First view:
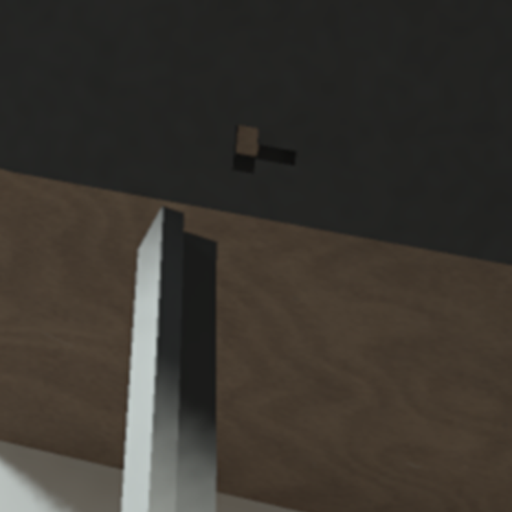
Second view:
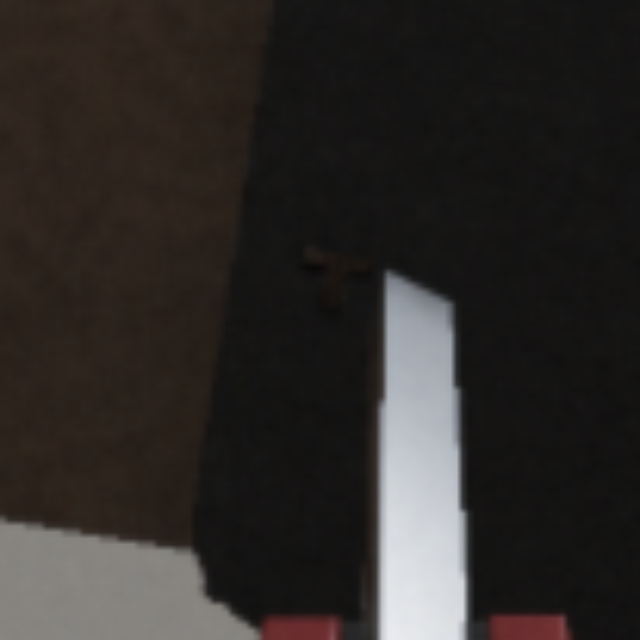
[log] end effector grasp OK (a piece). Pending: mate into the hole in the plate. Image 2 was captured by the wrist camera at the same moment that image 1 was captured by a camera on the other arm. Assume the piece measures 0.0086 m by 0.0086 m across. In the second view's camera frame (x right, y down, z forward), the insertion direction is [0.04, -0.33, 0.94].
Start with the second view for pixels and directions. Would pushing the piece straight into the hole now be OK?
Not yet. Swing the piece's back end 9° toward the camera, pivoting on its tip. Twist it 20° counterclockwise, as seen from its back end. Move the piece 0.8 cm left and 0.6 cm away from the camera. Then push it straight in.

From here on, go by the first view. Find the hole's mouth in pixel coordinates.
(264, 153)

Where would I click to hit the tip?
(181, 238)

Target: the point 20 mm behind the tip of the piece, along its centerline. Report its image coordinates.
(177, 362)

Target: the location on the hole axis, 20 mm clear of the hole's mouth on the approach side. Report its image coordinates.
(243, 254)

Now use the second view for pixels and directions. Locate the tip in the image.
(398, 314)

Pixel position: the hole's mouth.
(334, 285)

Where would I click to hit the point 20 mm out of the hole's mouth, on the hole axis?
(332, 346)

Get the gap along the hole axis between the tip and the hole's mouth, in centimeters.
2.5

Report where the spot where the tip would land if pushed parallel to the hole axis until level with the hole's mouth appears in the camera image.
(394, 240)

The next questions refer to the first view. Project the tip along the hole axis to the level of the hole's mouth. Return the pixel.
(215, 110)
